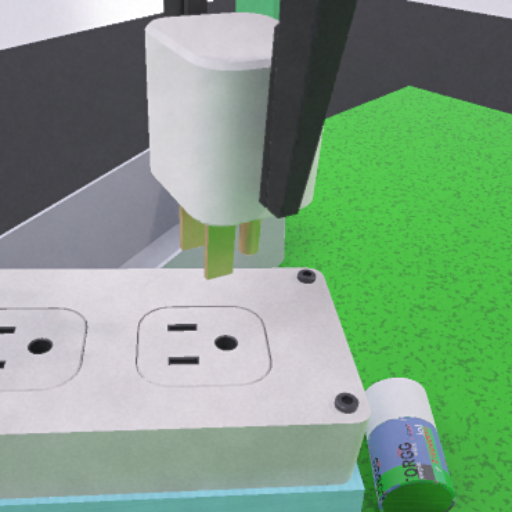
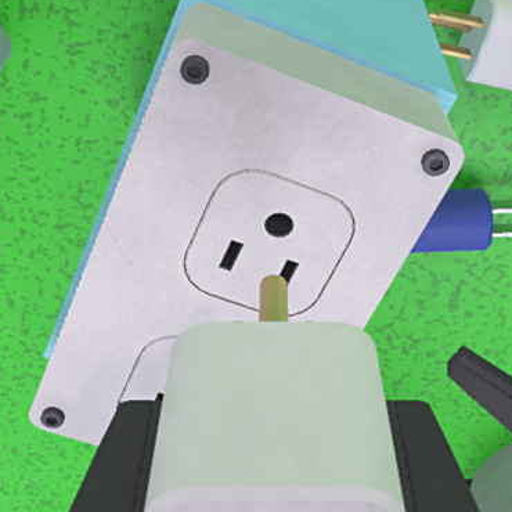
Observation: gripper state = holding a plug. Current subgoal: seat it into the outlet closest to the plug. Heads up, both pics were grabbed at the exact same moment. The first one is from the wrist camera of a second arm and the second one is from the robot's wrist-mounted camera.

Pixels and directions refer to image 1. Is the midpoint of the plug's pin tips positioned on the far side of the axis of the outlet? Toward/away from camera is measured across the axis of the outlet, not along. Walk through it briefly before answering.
Image 1: tip at [225, 256], outlet at [203, 343]
Image 2: tip at [273, 310], outlet at [268, 246]
Let g be the gap along the axis, d the offset away from image 1's camera, and s the offset to the right in image 1
s ≈ 4.6 mm
In image 1 it looks 19.9 mm out along the axis: 0.75 g + 0.66 d - 0.01 s = 19.9
In image 2 it looks 1.1 mm across the axis (right is positive): -0.89 d + 0.46 s = 1.1
Solving: g = 25.6 mm, d = 1.1 mm
Answer: yes
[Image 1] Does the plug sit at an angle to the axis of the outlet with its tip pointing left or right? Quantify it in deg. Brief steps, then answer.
Tip at [225, 256]
30 mm back along its center line: [232, 126]
If it were straight, that would be at [232, 126]
The difference has a component of 0.2 px left
At about 5.12 px/mm, that's 0.2 / 5.12 = 0.0 mm
Its tail end leans asin(0.0 / 30) = 0° that way
Answer: 0°
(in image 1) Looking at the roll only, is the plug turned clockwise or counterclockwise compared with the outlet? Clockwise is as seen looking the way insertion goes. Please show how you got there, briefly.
Across its tip, its midline runs from [193, 264] to [256, 248]
Matched to the outlet, that would run from [189, 256] to [261, 256]
So it's rolled about 23° counterclockwise
Answer: counterclockwise
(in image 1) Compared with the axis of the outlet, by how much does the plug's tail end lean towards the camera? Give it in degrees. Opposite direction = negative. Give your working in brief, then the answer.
Tip at [225, 256]
30 mm back along its center line: [232, 126]
If it were straight, that would be at [232, 126]
The difference has a component of 0.2 px towards the camera
At about 1.94 px/mm, that's 0.2 / 1.94 = 0.1 mm
Its tail end leans asin(0.1 / 30) = 0° that way
Answer: 0
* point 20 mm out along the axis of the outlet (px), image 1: [204, 278]
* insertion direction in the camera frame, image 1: [-0.05, 0.76, 0.64]
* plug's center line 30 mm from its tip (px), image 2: [274, 454]
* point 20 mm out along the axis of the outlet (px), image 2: [267, 310]
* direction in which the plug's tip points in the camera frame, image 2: [0.00, -0.42, 0.91]
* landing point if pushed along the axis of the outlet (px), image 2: [273, 228]
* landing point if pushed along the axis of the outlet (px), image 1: [221, 341]
